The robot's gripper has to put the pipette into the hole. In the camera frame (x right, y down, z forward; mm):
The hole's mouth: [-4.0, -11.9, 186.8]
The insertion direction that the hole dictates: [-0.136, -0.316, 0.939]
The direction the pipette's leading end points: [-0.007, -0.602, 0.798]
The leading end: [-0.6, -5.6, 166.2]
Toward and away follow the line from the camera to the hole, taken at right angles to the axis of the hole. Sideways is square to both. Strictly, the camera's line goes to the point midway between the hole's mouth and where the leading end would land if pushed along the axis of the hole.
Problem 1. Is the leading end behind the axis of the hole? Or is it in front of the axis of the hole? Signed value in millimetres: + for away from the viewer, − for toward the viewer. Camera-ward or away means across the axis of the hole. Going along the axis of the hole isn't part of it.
-0.4
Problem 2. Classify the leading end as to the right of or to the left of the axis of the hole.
Right
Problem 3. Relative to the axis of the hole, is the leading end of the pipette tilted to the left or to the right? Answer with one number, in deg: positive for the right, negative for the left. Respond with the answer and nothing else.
+14
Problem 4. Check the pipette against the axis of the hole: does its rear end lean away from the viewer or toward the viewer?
Away
